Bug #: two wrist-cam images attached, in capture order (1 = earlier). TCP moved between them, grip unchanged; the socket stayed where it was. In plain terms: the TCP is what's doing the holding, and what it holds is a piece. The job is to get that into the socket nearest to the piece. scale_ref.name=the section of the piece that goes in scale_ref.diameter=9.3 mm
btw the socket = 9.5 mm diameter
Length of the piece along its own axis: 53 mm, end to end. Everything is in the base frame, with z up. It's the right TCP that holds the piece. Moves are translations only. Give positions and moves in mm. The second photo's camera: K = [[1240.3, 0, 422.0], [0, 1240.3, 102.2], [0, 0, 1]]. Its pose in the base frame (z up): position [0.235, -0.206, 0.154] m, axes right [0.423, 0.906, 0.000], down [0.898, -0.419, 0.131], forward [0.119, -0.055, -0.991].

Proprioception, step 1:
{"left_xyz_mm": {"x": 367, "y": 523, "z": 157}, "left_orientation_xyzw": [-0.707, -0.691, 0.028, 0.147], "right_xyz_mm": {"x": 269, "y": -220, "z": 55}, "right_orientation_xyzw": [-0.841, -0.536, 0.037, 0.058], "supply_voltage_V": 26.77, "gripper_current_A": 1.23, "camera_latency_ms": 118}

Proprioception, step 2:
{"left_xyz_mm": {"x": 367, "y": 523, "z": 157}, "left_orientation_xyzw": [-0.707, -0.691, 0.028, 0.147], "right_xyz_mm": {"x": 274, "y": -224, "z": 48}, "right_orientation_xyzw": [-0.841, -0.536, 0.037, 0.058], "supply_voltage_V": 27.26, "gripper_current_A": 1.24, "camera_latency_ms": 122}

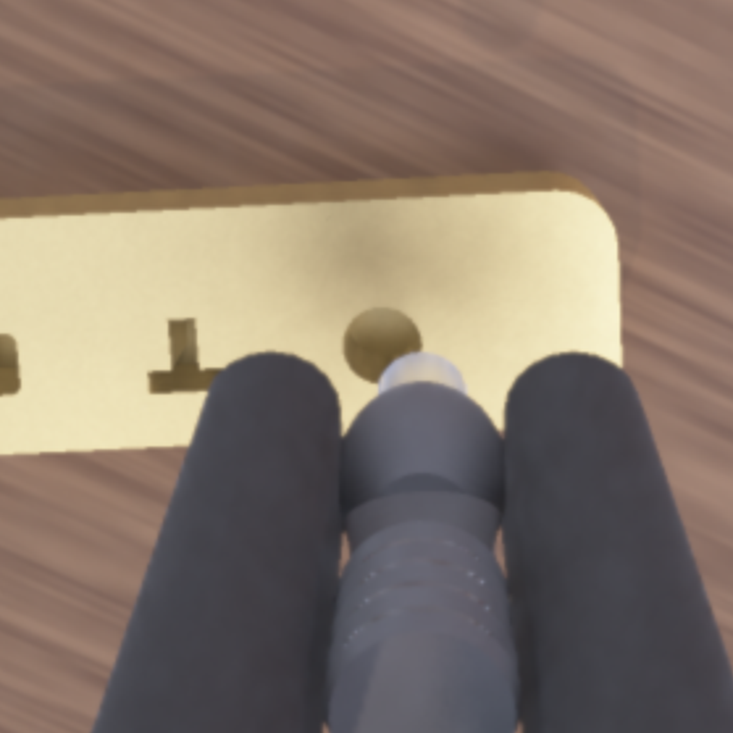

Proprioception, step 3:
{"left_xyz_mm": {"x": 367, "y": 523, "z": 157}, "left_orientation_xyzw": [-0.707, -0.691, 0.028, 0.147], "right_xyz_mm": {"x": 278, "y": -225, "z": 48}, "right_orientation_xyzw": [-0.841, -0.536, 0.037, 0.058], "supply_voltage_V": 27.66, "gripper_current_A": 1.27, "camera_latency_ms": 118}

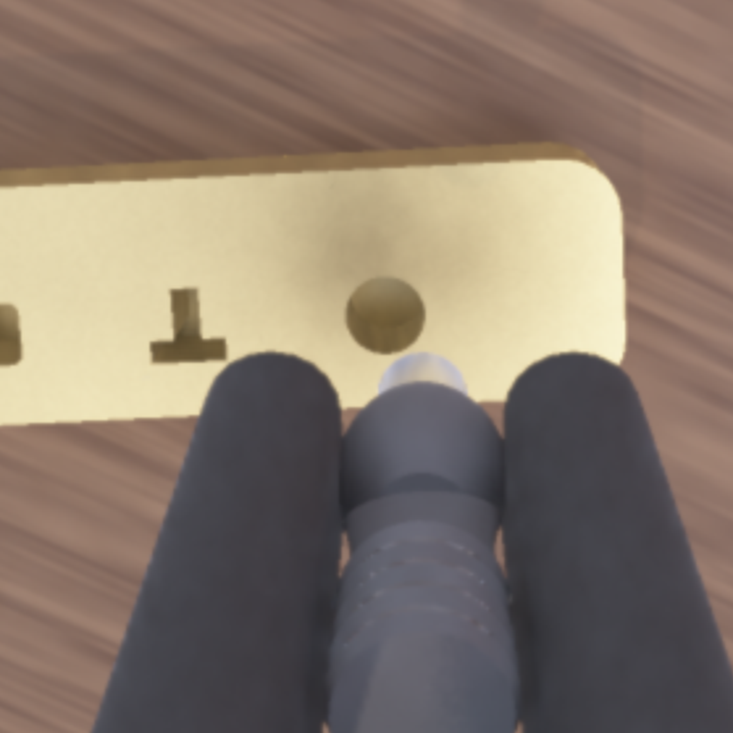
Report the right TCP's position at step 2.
{"x": 274, "y": -224, "z": 48}
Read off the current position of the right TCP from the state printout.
{"x": 278, "y": -225, "z": 48}
